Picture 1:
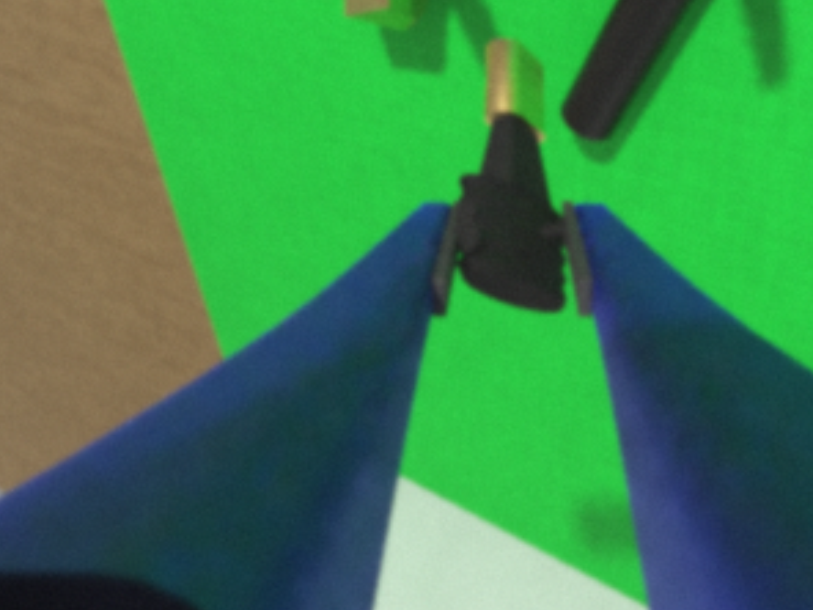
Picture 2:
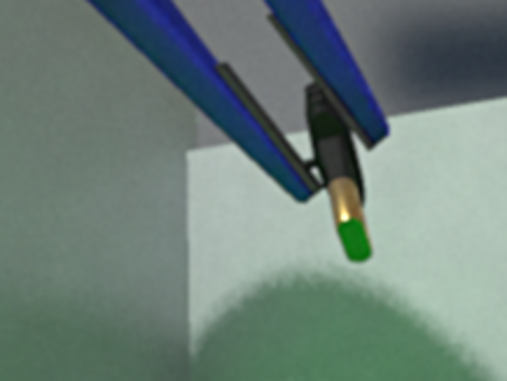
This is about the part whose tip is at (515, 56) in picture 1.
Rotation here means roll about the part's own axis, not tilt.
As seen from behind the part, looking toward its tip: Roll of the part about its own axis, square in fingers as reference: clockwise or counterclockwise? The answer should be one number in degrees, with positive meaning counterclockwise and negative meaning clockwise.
26
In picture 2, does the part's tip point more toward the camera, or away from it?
toward
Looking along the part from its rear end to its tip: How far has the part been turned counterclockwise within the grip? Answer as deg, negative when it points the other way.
26
